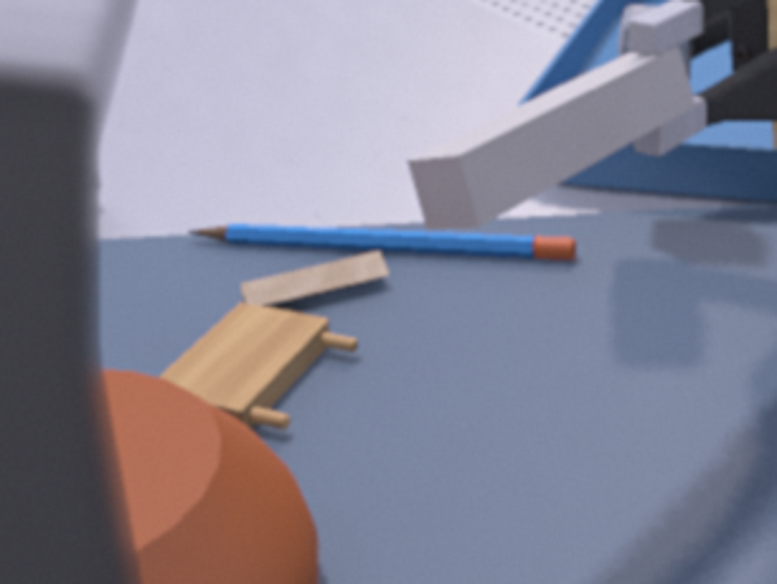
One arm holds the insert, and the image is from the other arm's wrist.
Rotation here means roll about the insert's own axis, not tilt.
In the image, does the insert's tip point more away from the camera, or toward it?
toward
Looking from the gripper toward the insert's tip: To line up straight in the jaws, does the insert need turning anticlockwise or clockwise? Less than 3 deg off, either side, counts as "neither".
anticlockwise
